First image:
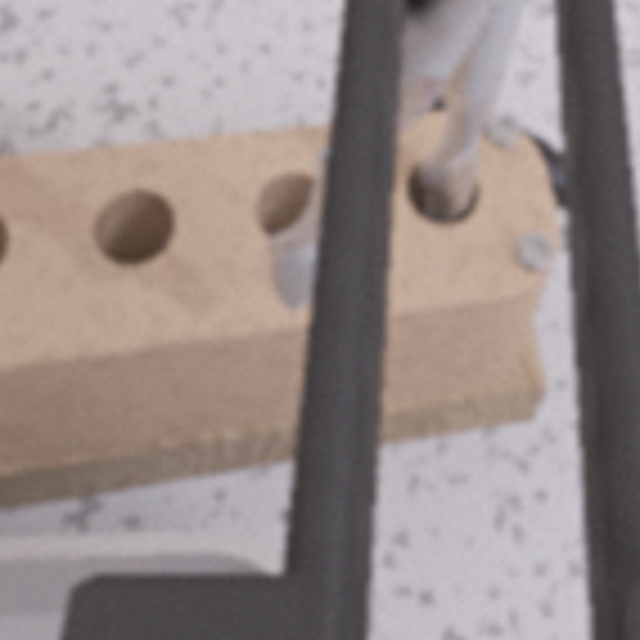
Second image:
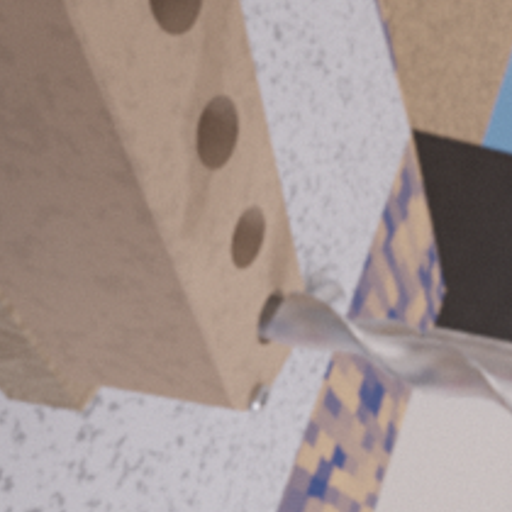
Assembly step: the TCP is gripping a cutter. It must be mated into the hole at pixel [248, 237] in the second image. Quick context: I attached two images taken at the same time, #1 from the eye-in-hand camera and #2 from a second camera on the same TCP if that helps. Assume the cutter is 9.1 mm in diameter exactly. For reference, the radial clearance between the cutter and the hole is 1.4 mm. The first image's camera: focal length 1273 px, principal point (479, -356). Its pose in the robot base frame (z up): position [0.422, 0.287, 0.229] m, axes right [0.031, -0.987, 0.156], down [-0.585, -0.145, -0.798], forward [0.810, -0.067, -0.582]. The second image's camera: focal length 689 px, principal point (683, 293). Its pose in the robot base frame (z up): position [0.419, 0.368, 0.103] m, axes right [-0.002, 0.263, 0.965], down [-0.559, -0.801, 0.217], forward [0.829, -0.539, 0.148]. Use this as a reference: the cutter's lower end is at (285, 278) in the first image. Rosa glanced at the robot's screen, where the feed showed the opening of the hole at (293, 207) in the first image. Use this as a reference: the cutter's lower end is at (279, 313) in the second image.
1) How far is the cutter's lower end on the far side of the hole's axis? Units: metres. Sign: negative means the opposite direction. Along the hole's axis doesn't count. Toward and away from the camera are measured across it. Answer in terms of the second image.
-0.0135
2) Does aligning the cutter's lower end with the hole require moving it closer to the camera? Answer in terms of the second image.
No
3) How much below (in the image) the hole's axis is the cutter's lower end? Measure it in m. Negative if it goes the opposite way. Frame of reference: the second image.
0.0115
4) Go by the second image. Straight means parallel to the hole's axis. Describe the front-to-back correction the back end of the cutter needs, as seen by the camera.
Leaning toward the camera
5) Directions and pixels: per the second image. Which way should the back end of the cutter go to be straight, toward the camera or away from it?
Toward the camera, by 7°.
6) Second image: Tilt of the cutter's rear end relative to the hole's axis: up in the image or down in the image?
Down
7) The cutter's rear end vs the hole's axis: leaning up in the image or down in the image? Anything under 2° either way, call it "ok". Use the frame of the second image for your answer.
Down
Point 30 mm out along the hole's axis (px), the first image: (309, 91)
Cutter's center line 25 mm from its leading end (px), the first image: (340, 184)
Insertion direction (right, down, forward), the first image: [-0.16, 0.80, 0.58]
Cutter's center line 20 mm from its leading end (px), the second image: (402, 356)
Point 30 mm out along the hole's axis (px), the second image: (419, 274)
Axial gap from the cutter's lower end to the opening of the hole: 0.0134 m
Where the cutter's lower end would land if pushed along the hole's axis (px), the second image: (190, 294)
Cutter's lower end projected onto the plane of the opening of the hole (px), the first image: (279, 326)
